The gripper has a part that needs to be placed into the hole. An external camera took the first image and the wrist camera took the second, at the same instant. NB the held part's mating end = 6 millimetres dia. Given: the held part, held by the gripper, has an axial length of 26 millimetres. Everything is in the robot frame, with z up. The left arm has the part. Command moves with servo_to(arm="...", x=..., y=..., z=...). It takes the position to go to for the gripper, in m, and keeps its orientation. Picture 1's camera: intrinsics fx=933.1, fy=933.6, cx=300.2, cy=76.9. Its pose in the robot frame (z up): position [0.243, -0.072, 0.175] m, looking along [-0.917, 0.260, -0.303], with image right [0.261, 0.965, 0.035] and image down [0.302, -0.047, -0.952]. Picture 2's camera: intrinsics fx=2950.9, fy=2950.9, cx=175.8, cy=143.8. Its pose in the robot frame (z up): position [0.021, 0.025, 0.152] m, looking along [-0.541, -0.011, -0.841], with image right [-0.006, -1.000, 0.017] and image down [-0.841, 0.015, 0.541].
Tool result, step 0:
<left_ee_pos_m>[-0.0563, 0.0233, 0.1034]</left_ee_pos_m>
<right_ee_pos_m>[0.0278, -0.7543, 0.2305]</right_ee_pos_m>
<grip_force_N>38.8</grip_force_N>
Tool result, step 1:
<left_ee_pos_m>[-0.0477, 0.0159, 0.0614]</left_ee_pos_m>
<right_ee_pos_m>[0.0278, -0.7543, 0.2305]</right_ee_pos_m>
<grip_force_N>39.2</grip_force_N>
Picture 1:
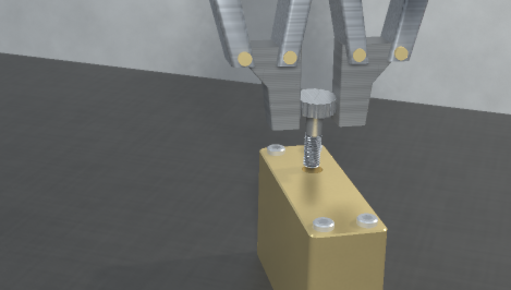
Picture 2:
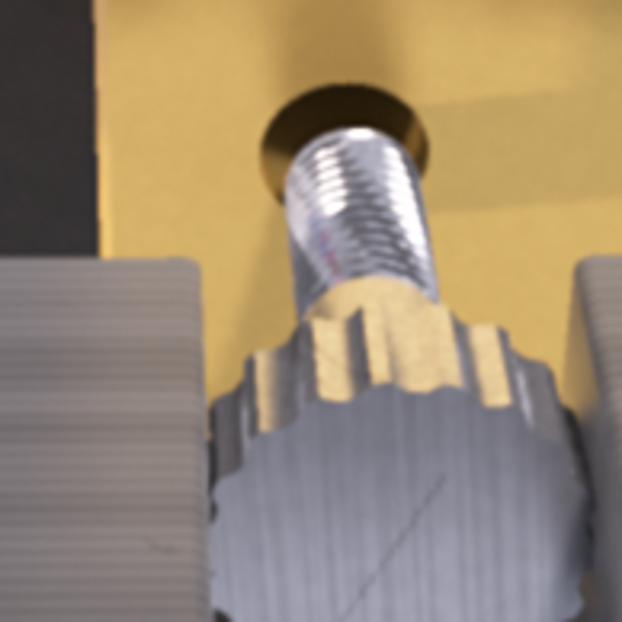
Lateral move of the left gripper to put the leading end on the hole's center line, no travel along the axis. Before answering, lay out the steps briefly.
Now at [-0.0477, 0.0159, 0.0614]
Move by [0.0006, 0.0003, 0.0000]
x: -0.0477 + 0.0006 = -0.0471
y: 0.0159 + 0.0003 = 0.0162
z: 0.0614 + 0.0000 = 0.0614
Answer: servo_to(arm="left", x=-0.0471, y=0.0162, z=0.0614)
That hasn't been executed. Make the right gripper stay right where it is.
servo_to(arm="right", x=0.0278, y=-0.7543, z=0.2305)
